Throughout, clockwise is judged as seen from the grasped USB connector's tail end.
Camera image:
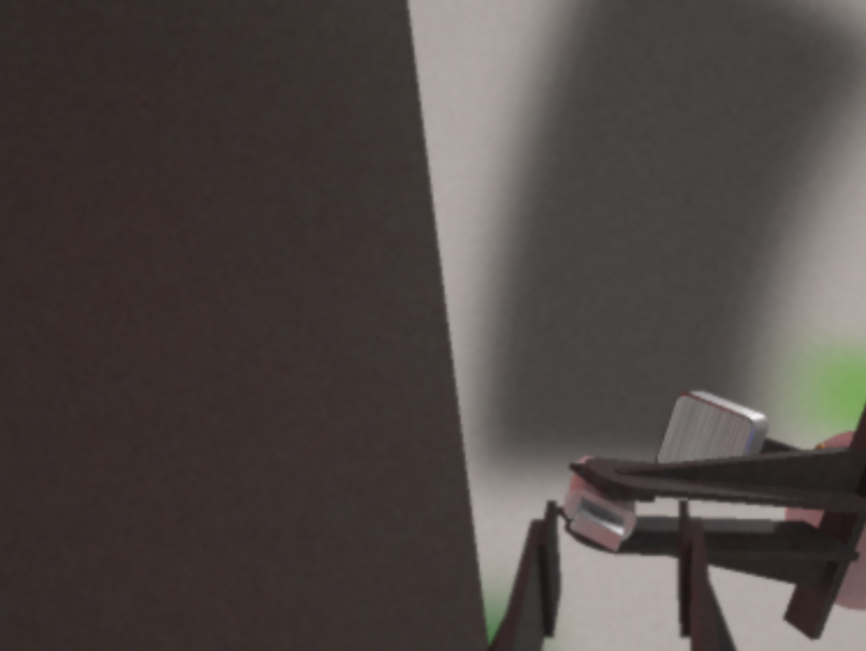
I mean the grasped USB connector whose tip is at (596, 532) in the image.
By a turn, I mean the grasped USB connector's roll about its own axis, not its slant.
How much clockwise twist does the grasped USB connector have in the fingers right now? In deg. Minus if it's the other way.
-10
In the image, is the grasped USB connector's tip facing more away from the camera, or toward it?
toward
